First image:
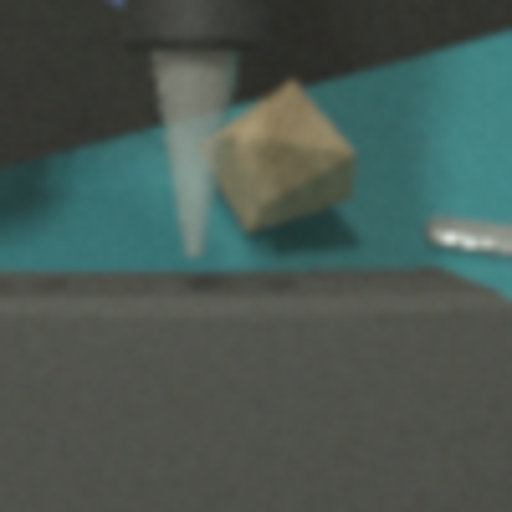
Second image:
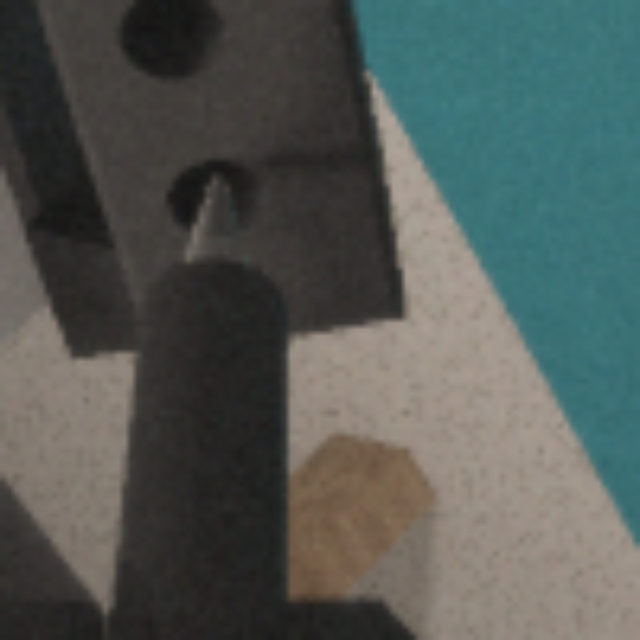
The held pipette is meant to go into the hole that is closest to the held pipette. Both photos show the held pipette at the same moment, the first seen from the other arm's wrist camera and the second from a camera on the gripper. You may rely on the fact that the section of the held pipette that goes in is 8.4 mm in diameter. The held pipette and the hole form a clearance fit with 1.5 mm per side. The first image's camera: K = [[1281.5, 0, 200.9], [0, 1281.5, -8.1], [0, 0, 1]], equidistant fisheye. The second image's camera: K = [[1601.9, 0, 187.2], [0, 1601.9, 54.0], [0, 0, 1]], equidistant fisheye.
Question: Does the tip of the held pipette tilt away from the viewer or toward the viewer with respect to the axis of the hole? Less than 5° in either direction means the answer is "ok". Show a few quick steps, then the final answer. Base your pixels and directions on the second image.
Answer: If it were straight, the held pipette would be seen about 38° from end-on
It's seen about 39° from end-on
Its rear end leans 39 - 38 = 1° away from the viewer, so its tip points toward the viewer
Answer: ok

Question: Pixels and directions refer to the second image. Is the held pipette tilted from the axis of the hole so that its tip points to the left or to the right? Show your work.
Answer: Tip at (220, 181)
50 mm back along its center line: (202, 539)
If it were straight, that would be at (225, 532)
The difference has a component of 22.8 px to the left
At about 11.52 px/mm, that's 22.8 / 11.52 = 2.0 mm
Its rear end leans asin(2.0 / 50) = 2° that way, so its tip points to the right
Answer: Right

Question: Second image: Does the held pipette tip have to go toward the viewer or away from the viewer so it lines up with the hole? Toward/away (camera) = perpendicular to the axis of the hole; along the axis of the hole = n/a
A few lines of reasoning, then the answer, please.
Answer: The second image: tip at (220, 181), hole at (216, 199)
The first image: tip at (194, 254), hole at (243, 285)
Let g be the gap along the axis, d the offset away from the second image's camera, and s the offset to the right in the second image
s ≈ 0.4 mm
In the second image it looks -2.0 mm out along the axis: 0.62 g + 0.78 d = -2.0
In the first image it looks 3.1 mm out along the axis: 1.0 g - 0.02 d + 0.09 s = 3.1
Solving: g = 3.0 mm, d = -4.9 mm
Answer: Away
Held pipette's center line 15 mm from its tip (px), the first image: (195, 104)
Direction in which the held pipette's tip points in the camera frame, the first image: [-0.01, 1.00, -0.09]
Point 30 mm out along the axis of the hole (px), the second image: (218, 386)
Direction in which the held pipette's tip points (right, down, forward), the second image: [0.05, -0.56, 0.82]
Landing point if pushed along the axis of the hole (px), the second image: (220, 164)
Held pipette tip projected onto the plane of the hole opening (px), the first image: (194, 284)
